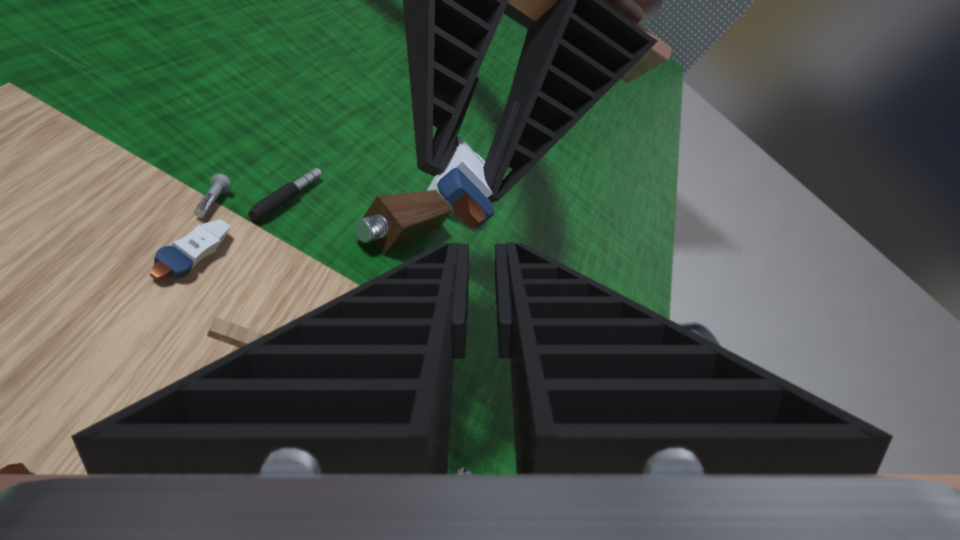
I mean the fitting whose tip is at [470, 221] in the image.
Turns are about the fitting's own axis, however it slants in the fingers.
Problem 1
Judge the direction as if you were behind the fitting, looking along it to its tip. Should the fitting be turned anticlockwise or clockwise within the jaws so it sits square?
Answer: Clockwise
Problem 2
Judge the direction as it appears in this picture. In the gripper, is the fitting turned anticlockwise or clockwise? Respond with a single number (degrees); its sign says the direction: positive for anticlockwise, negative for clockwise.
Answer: -18
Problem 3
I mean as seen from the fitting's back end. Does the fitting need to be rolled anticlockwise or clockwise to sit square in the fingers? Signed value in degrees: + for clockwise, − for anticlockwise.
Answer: 18
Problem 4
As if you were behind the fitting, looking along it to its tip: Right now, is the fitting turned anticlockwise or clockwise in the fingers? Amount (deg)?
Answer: Anticlockwise, 18°
